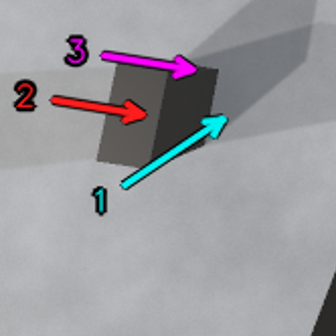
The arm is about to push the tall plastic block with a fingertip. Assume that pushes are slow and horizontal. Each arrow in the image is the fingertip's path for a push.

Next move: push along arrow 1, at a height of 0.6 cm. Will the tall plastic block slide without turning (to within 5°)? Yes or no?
No
